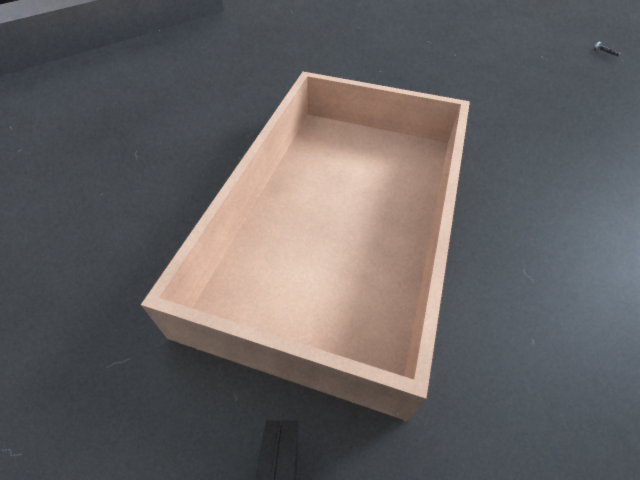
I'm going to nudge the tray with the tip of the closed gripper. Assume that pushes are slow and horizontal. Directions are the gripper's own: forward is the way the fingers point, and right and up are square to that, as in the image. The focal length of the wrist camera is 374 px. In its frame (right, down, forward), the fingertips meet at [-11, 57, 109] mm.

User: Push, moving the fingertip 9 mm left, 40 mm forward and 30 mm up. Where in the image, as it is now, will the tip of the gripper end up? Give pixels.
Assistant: [266, 286]

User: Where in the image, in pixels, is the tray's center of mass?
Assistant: [341, 209]

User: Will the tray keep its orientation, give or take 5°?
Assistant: No.

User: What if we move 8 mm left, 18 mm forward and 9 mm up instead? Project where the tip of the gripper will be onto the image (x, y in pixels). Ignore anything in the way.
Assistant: [262, 371]

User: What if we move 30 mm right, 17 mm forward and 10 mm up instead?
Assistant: [378, 372]
